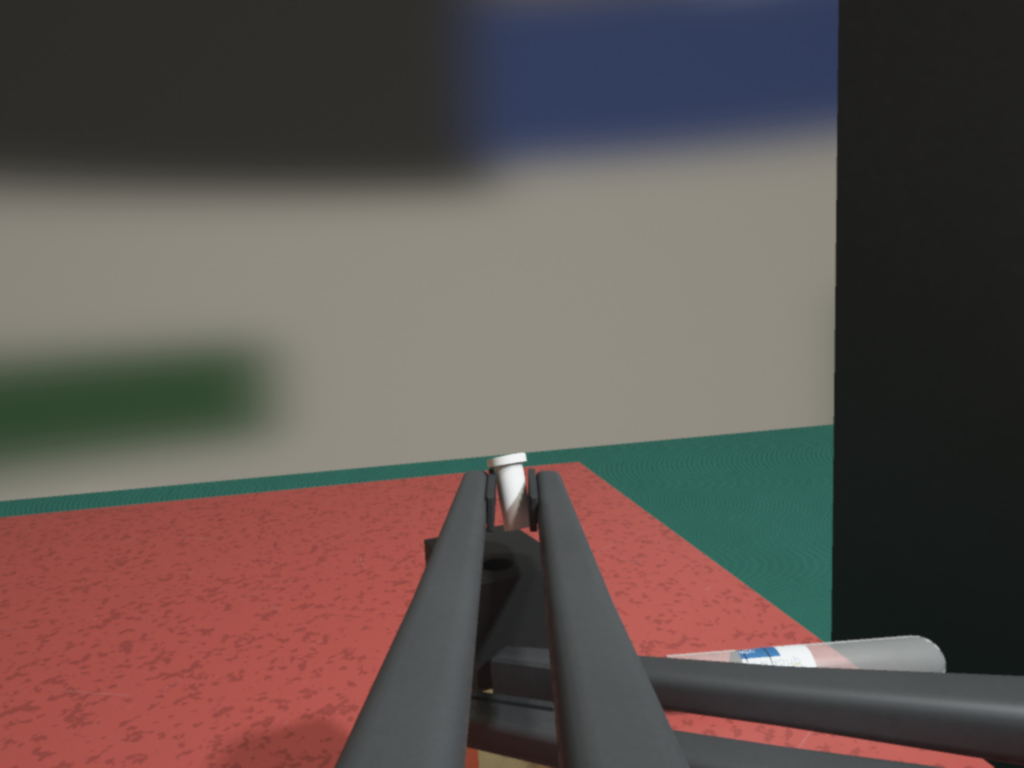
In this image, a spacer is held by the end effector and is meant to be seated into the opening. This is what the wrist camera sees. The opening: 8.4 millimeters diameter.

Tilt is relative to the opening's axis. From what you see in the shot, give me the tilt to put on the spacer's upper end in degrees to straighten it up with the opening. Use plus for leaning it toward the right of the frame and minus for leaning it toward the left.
8°
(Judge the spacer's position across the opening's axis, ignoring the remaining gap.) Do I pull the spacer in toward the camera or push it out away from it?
Push it out away from the camera, 6.4 mm.
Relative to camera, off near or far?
Near
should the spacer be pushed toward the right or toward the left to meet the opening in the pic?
toward the left
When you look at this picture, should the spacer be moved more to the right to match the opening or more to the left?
left
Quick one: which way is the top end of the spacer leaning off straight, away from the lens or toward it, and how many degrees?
Away from the lens, 16°
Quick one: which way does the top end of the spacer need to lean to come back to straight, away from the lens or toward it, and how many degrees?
Toward the lens, 16°
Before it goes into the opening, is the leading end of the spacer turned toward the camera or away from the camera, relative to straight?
toward
